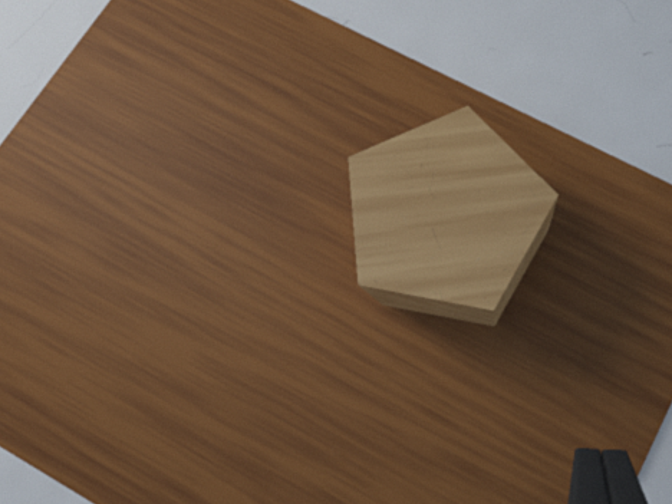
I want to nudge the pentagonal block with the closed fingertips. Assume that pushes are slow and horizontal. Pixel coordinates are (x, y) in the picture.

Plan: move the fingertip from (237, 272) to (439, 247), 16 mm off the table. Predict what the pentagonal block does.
It slides, and turns counterclockwise by about 25° (seen from above).
